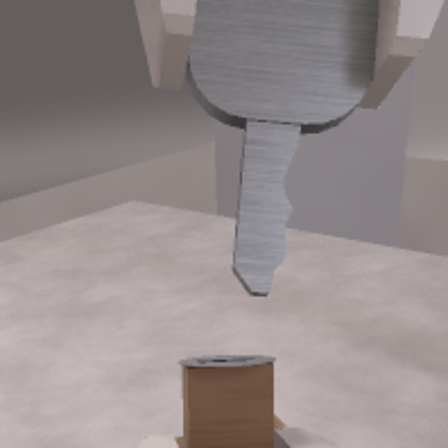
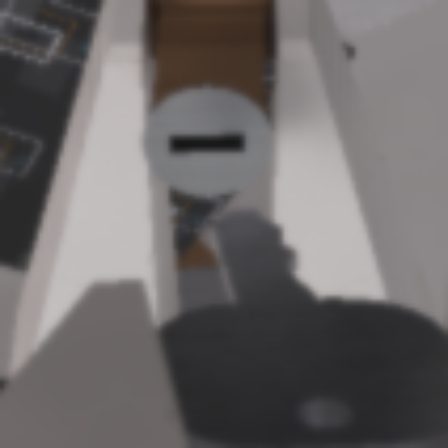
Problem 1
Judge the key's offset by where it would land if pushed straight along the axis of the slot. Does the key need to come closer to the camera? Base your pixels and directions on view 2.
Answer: Yes.
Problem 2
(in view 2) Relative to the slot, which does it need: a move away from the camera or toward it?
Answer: toward
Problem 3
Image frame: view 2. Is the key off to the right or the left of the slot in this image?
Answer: The right
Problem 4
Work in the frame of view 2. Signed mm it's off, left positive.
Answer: -4.0 mm
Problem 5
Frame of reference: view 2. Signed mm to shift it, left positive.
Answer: 4.0 mm
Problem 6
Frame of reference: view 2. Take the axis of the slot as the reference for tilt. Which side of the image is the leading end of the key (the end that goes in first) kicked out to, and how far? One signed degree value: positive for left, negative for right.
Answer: 7.9°
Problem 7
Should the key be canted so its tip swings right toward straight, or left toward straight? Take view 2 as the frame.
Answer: Right
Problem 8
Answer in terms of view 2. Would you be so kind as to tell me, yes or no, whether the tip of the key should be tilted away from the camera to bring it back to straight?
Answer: No
